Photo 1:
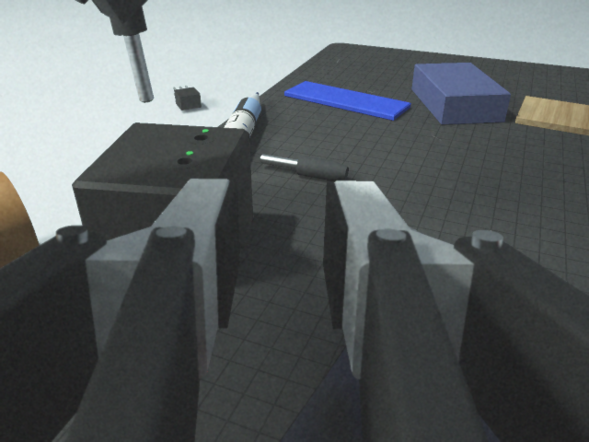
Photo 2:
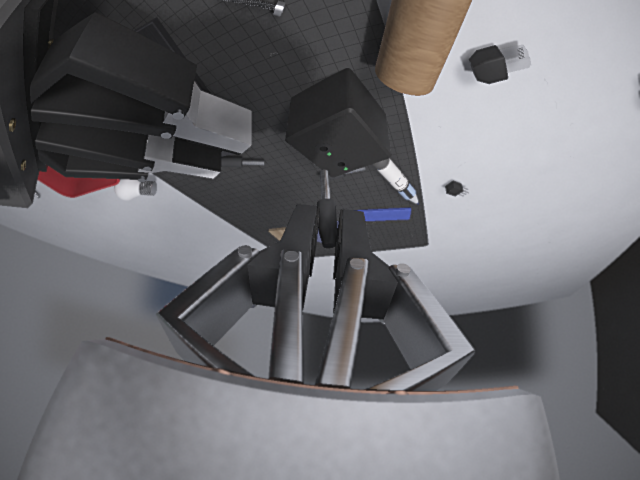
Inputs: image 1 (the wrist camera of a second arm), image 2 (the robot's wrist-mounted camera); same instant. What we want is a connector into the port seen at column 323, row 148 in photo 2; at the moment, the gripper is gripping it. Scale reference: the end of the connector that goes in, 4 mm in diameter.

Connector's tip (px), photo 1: (147,101)
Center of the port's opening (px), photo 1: (184,161)
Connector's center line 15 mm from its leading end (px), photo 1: (133,44)
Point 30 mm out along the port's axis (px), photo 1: (171,61)
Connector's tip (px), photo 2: (323,171)
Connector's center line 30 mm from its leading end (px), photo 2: (327,227)
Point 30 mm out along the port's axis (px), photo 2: (322,196)
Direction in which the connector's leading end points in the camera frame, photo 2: [-0.05, -0.92, 0.39]
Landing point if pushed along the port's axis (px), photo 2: (324,138)
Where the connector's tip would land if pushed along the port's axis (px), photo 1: (158,170)
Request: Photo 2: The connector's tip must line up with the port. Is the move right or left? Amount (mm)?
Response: Left, 0.2 mm
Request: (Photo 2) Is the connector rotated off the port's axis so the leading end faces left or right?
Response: Left
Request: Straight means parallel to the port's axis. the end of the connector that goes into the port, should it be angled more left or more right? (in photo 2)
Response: right
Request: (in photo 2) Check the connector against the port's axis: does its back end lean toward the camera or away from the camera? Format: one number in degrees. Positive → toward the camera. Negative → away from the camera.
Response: 2
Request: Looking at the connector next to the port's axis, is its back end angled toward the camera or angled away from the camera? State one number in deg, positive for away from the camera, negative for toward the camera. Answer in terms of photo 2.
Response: -2
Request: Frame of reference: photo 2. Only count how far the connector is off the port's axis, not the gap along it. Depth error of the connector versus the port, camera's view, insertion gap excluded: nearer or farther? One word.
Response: nearer
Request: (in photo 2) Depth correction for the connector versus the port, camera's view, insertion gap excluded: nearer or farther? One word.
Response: farther
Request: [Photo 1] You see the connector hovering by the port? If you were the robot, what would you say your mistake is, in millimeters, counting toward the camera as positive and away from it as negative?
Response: +4.4 mm
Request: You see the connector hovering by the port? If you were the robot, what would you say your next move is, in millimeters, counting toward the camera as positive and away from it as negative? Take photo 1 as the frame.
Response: -4.4 mm
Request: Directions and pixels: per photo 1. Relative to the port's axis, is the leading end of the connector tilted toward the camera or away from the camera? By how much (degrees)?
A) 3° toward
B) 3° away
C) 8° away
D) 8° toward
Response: A
